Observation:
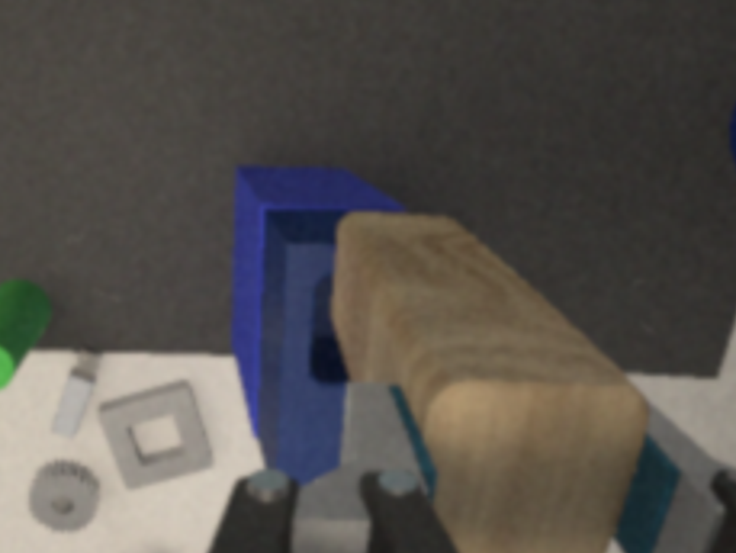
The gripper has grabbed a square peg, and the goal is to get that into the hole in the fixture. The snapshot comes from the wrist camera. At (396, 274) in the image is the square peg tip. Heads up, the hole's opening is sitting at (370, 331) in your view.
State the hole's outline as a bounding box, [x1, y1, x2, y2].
[309, 274, 432, 385]

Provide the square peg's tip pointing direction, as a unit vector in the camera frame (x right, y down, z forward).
[-0.06, -0.46, 0.88]

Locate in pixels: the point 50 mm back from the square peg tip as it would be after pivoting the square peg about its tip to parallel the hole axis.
(460, 338)

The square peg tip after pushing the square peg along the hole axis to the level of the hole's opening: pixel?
(382, 259)

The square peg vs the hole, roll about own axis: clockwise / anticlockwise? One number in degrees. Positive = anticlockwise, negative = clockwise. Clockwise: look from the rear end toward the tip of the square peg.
0

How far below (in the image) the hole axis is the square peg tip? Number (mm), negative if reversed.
-23
